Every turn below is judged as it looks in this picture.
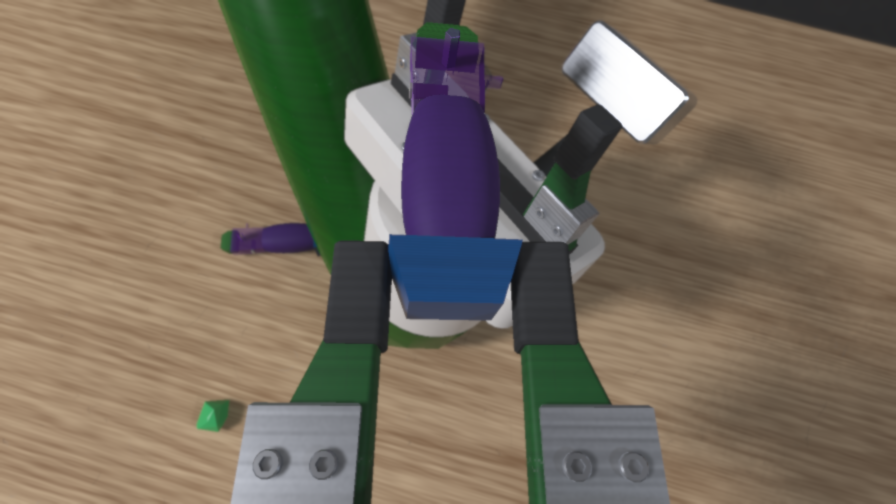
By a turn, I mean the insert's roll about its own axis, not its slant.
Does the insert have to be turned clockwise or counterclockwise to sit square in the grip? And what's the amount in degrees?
Counterclockwise, 7°
